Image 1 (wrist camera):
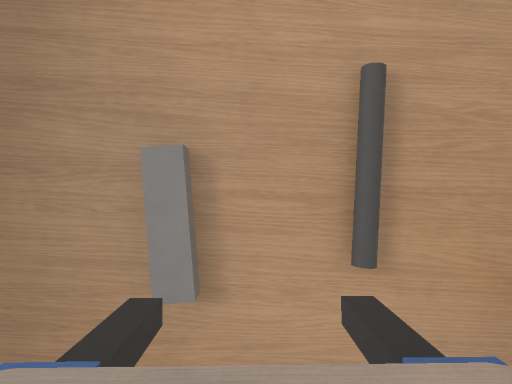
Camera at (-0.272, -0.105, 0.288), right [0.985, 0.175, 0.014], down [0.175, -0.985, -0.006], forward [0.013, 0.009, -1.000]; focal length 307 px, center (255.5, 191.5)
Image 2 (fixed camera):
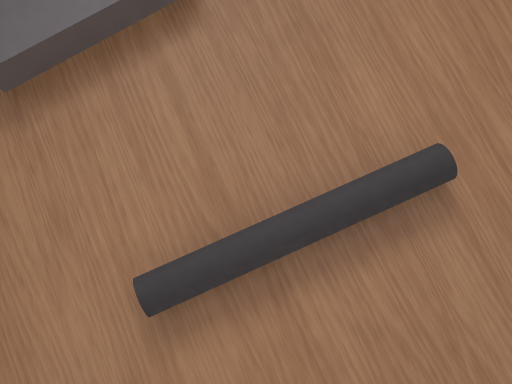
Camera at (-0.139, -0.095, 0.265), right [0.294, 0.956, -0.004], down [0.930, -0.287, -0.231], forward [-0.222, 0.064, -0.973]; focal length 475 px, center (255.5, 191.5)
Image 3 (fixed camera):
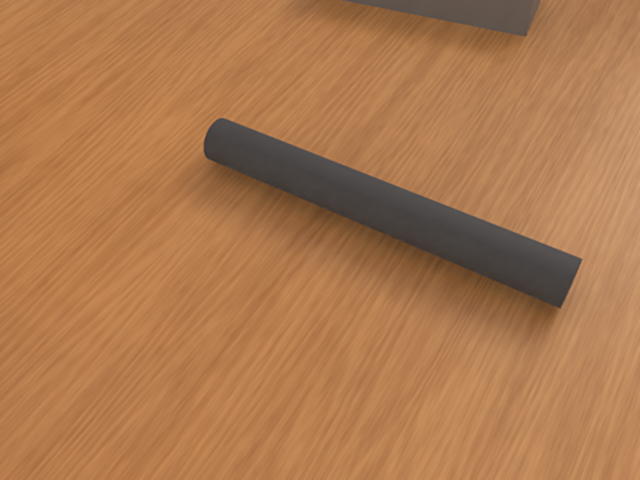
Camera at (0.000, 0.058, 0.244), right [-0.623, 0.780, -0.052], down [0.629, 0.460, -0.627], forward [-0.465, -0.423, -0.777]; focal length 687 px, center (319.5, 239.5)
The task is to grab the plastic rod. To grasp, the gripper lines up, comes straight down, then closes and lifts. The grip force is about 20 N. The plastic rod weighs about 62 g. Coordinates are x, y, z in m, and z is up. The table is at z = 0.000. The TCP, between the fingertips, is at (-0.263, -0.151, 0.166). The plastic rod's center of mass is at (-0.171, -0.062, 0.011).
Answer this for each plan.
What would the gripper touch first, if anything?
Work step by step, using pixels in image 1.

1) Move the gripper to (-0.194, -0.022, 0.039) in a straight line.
Path of the gripper's tip: (252, 310) to (362, 110)
Height above the table: 0.166 m to 0.039 m
Nothing is in the way.
Answer: Nothing
